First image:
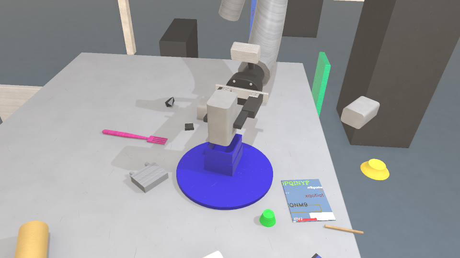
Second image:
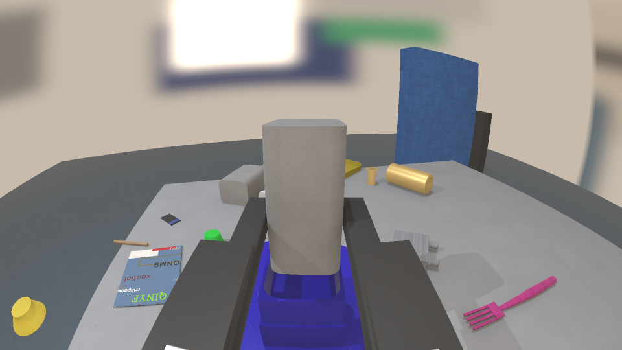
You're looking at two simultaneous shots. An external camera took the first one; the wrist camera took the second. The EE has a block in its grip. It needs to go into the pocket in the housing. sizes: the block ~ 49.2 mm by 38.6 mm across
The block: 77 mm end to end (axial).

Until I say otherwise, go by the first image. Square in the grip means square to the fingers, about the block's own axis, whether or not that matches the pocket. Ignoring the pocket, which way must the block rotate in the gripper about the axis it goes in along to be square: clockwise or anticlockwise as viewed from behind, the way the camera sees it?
anticlockwise
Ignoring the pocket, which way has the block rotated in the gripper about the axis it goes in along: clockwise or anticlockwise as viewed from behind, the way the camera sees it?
clockwise
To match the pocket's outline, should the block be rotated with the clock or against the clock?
against
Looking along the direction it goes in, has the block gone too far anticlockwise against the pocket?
No
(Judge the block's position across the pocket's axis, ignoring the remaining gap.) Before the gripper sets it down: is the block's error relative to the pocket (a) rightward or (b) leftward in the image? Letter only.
b
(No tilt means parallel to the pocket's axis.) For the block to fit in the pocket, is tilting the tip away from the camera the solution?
No
